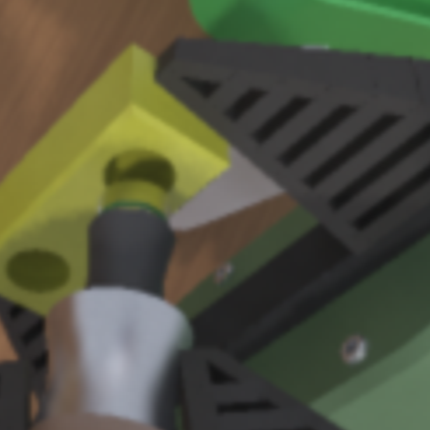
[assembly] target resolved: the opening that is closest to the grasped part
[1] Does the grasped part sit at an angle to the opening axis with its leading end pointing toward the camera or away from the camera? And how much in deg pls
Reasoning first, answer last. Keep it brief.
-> Leading end at (135, 202)
30 mm back along its center line: (113, 372)
If it were straight, that would be at (134, 366)
The difference has a component of 7.5 px away from the camera
At about 4.53 px/mm, that's 7.5 / 4.53 = 1.7 mm
Its back end leans asin(1.7 / 30) = 3° that way, so its leading end points toward the camera
So: Toward, 3°
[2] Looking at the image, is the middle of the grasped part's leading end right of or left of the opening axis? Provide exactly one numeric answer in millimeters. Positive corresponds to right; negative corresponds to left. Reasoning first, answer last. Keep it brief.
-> Leading end at (135, 202), opening at (139, 176)
Gap along the axis ≈ 3.3 mm
Pushed straight in, it lands at (135, 187)
Its miss has a component of 3.6 px left
Scale that way ≈ 6.64 px/mm
Offset = 3.6 / 6.64 = 0.5 mm
So: -0.5
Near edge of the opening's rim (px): (139, 148)
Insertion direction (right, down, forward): [0.01, -0.78, 0.63]
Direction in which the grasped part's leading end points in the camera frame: [0.10, -0.81, 0.58]
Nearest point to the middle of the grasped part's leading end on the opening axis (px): (139, 191)
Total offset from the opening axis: 2.3 mm
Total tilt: 6°
